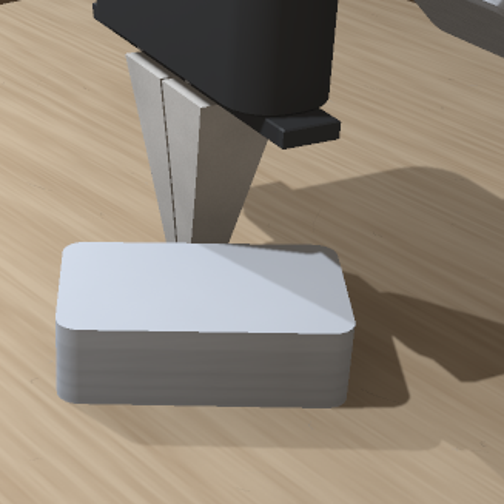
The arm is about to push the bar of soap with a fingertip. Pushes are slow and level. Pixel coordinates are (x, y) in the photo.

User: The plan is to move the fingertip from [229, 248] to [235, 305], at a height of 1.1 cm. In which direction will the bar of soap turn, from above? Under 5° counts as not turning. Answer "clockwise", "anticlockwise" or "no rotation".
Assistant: clockwise

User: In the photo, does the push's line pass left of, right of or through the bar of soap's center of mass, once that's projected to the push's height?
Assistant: Right of it

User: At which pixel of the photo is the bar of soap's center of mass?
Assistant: [200, 321]

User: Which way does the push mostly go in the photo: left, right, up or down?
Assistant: down
